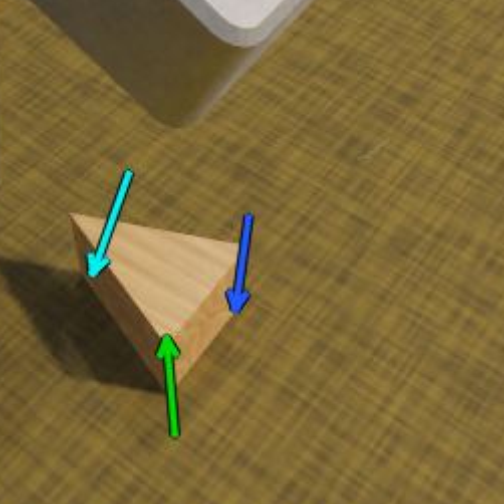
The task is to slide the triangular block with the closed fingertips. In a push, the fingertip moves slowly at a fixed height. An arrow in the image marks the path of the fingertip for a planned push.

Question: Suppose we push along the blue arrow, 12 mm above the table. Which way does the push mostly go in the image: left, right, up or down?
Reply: down

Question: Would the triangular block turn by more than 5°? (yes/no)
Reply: yes
